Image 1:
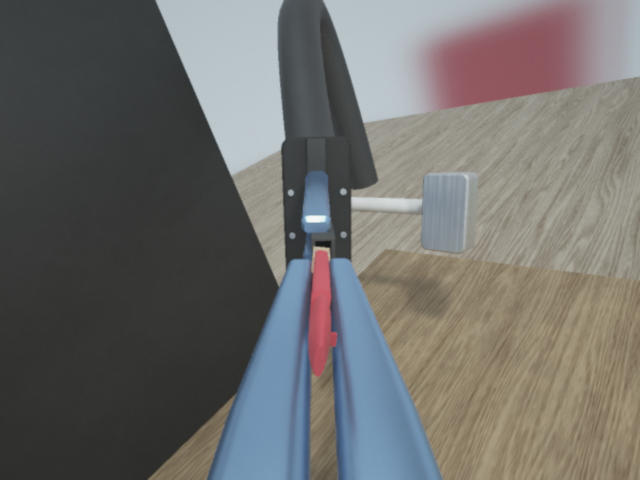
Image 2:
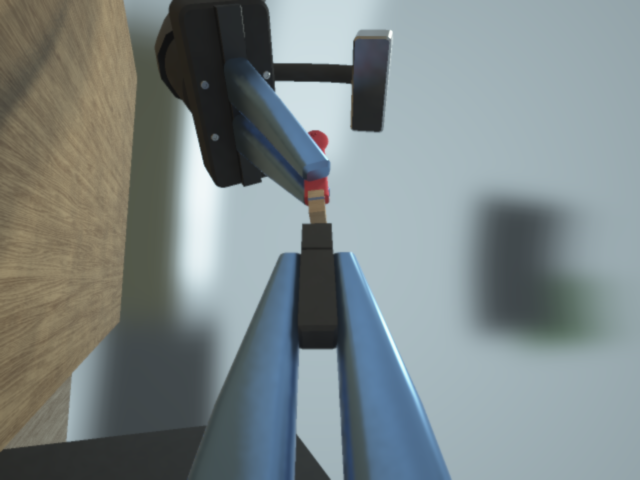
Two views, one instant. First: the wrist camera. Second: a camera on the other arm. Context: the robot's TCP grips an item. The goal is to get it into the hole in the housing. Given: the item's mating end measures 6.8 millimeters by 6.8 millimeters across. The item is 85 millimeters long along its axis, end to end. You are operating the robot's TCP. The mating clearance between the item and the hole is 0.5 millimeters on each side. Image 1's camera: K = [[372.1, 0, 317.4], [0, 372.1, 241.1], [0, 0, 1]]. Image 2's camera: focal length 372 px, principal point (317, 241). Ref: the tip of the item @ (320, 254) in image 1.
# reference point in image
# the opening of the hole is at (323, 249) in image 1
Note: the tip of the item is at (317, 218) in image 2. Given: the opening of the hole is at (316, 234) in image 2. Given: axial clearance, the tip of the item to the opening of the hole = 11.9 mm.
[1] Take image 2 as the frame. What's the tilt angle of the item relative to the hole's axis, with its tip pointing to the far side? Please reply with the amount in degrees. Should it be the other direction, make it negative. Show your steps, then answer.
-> Tip at (317, 218)
50 mm back along its center line: (315, 160)
If it were straight, that would be at (317, 159)
The difference has a component of 0.7 px to the far side
At about 1.77 px/mm, that's 0.7 / 1.77 = 0.4 mm
Its back end leans asin(0.4 / 50) = 0° that way
Answer: 0

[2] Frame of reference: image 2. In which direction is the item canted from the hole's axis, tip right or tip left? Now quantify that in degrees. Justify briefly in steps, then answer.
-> Tip at (317, 218)
50 mm back along its center line: (315, 160)
If it were straight, that would be at (317, 159)
The difference has a component of 1.8 px left
At about 1.95 px/mm, that's 1.8 / 1.95 = 0.9 mm
Its back end leans asin(0.9 / 50) = 1° that way, so its tip points right
Answer: right, 1°

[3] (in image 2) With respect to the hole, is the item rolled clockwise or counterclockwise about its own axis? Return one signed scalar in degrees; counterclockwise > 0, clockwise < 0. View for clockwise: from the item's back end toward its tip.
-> -7
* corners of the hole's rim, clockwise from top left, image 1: (314, 241), (331, 241), (331, 257), (315, 257)
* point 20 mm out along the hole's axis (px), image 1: (323, 260)
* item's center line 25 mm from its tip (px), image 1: (320, 272)
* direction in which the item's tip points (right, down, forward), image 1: [0.01, -0.22, 0.97]
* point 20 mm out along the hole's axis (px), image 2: (316, 204)
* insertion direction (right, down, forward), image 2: [0.01, 0.65, -0.76]
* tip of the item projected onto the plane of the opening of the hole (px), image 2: (318, 236)
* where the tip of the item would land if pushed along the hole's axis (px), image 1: (320, 248)

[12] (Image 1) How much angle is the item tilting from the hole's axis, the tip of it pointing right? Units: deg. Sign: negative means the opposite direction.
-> 0
